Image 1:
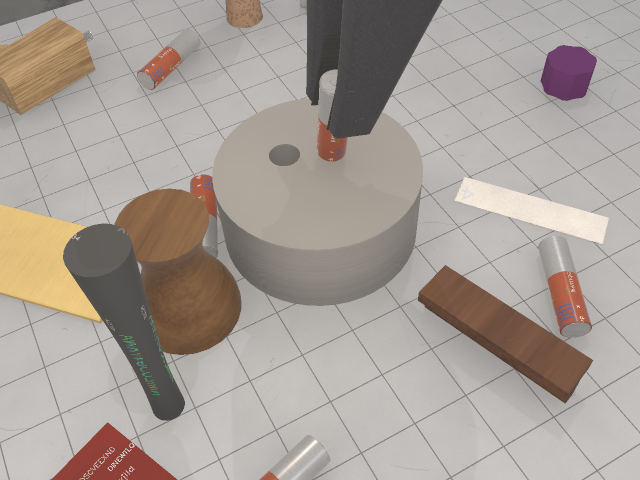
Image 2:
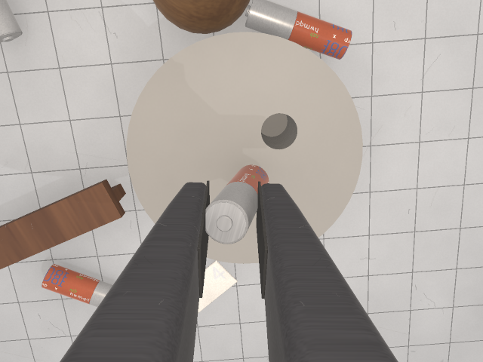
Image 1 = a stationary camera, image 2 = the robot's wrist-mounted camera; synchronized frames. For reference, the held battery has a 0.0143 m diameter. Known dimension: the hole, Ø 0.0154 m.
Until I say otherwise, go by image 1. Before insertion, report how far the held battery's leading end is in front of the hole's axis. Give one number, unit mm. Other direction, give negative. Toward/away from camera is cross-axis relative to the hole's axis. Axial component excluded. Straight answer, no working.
+3.5
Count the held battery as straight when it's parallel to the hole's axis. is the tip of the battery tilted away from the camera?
yes
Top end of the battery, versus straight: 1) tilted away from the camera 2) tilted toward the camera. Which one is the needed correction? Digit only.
1
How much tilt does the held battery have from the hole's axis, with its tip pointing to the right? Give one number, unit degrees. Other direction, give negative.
-3
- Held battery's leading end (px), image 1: [331, 149]
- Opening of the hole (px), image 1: [284, 154]
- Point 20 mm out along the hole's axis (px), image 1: [281, 124]
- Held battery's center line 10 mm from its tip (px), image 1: [332, 137]
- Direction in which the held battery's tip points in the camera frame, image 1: [-0.03, 0.46, 0.89]
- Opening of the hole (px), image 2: [279, 131]
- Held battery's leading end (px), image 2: [252, 180]
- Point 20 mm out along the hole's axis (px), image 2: [285, 139]
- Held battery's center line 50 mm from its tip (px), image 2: [225, 222]
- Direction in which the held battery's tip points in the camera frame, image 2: [0.19, -0.25, 0.95]
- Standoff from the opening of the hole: 4.9 mm
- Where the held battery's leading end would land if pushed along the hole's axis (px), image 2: [251, 177]
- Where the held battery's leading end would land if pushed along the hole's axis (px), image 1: [331, 156]
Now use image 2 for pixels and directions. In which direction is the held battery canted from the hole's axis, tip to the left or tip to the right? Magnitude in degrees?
Right, 12 degrees
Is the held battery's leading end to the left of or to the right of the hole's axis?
Left
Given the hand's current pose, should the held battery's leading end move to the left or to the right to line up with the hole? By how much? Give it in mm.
Right, 11.4 mm
